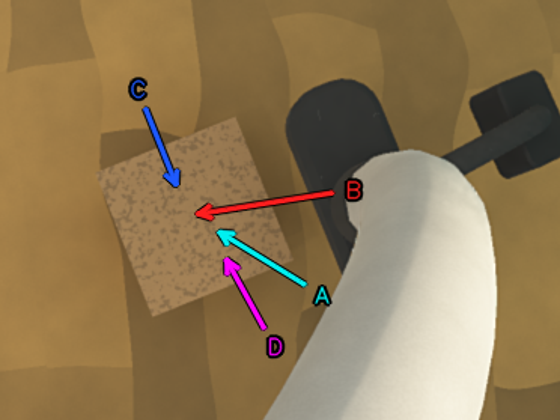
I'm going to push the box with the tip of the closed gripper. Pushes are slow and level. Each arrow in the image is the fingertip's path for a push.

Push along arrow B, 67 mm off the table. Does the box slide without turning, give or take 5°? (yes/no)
yes
